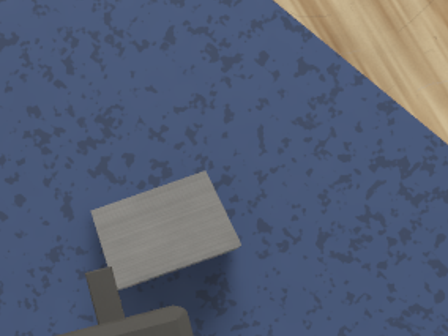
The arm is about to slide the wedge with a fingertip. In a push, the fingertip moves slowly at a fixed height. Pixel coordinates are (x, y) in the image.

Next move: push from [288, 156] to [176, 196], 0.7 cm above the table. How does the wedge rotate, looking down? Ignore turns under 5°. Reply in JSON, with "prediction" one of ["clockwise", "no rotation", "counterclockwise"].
{"prediction": "counterclockwise"}

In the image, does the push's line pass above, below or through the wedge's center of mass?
Above it

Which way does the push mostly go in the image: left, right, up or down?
left
